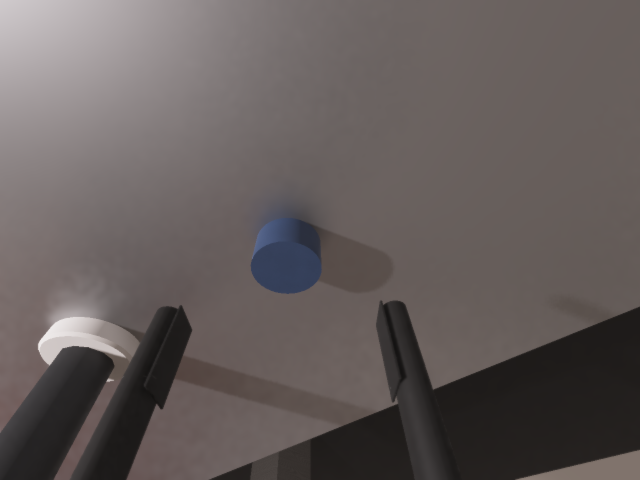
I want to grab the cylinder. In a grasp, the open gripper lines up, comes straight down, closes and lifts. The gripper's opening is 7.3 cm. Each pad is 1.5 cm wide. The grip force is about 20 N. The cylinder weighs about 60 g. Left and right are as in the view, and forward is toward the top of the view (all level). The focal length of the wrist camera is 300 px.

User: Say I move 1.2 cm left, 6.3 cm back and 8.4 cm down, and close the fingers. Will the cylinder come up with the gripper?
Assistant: No.

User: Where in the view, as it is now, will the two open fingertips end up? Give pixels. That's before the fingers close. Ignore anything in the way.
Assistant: [231, 280] and [330, 277]

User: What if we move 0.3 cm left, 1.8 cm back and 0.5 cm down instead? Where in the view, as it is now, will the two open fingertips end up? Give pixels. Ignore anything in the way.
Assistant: [194, 334] and [362, 329]

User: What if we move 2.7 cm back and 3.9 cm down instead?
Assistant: [224, 291] and [359, 288]
